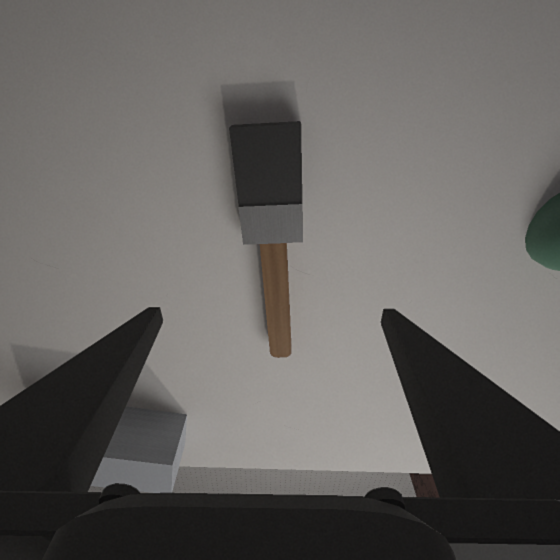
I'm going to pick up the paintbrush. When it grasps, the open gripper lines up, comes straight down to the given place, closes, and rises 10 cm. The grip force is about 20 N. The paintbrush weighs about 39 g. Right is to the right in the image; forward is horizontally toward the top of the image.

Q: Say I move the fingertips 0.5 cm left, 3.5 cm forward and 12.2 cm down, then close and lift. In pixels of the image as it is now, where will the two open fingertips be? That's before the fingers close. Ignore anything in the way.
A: (208, 132) and (329, 132)

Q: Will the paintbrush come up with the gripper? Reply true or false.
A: true
